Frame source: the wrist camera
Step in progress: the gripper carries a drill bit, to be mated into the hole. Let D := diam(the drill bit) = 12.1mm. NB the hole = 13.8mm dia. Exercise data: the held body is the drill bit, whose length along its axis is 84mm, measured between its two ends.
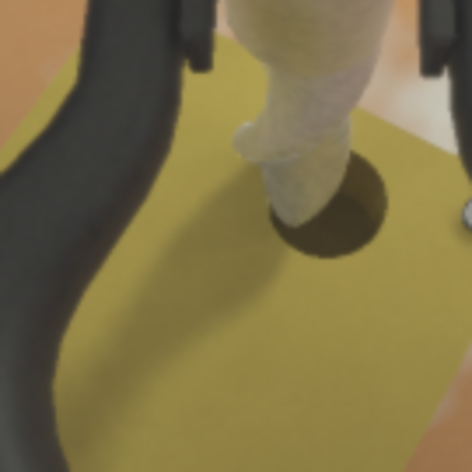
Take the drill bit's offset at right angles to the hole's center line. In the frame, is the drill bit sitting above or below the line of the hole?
Above
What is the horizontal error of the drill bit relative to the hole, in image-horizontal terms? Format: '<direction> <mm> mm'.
left 4.5 mm
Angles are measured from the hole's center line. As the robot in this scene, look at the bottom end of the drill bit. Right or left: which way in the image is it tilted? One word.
left
